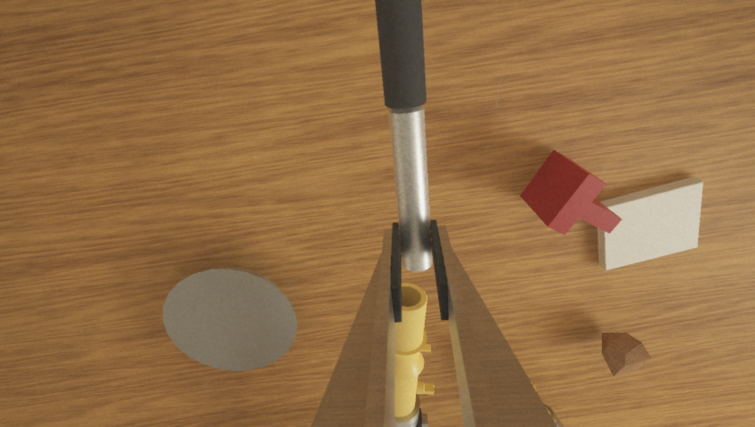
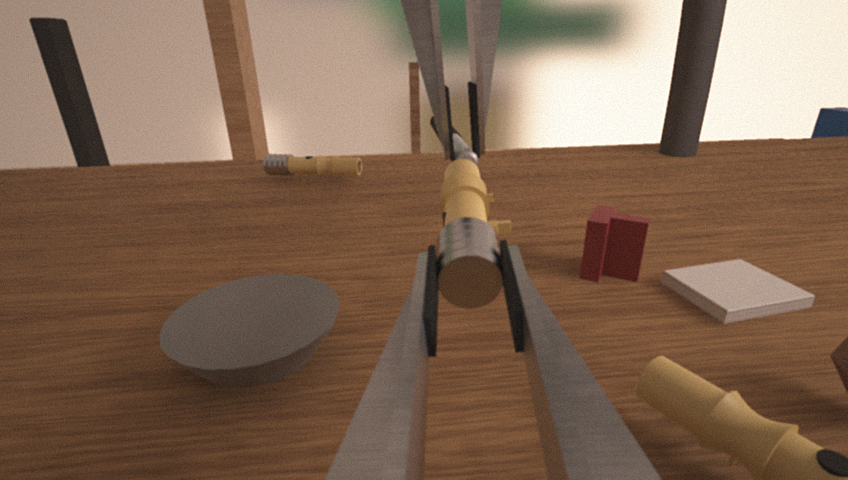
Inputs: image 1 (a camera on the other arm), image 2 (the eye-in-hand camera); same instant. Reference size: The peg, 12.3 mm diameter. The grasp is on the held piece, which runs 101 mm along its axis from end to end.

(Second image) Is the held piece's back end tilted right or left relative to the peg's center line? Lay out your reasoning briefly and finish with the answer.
Leading end at [462, 175]
50 mm back along its center line: [465, 216]
If it were straight, that would be at [479, 204]
The difference has a component of 13.5 px left
At about 2.33 px/mm, that's 13.5 / 2.33 = 5.8 mm
Its back end leans asin(5.8 / 50) = 7° that way, so its leading end points right
So: Left
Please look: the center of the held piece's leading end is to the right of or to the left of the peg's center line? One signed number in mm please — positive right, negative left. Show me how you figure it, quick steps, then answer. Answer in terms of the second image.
Leading end at [462, 175], peg at [467, 163]
Gap along the axis ≈ 16.4 mm
Pushed straight on, it lands at [457, 168]
Its miss has a component of 9.8 px left
Scale that way ≈ 1.78 px/mm
Offset = 9.8 / 1.78 = 5.5 mm
So: -5.5
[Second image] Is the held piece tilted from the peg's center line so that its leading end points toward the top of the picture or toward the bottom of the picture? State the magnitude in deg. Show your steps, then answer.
Leading end at [462, 175]
50 mm back along its center line: [465, 216]
If it were straight, that would be at [479, 204]
The difference has a component of 12.2 px toward the bottom of the picture
At about 2.24 px/mm, that's 12.2 / 2.24 = 5.4 mm
Its back end leans asin(5.4 / 50) = 6° that way, so its leading end points toward the top of the picture
So: Up, 6 deg
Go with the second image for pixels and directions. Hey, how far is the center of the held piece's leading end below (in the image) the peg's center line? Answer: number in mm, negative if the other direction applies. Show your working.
Leading end at [462, 175], peg at [467, 163]
Gap along the axis ≈ 16.4 mm
Pushed straight on, it lands at [457, 168]
Its miss has a component of 5.0 px toward the bottom of the picture
Scale that way ≈ 1.77 px/mm
Offset = 5.0 / 1.77 = 2.8 mm
So: 2.8
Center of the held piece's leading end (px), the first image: [406, 296]
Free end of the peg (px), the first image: [417, 266]
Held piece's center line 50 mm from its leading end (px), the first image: [400, 371]
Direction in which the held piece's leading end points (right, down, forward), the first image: [0.02, -0.86, -0.52]
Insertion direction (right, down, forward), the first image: [-0.10, -0.90, -0.42]
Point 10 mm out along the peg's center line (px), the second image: [470, 167]
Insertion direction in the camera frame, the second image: [-0.07, -0.38, 0.92]
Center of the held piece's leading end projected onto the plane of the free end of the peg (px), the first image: [403, 264]
